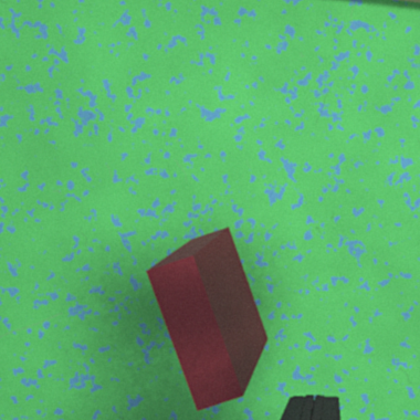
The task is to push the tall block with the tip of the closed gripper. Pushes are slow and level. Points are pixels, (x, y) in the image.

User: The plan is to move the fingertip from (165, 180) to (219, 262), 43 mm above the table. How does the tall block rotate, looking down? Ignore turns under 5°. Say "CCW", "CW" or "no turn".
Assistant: CW
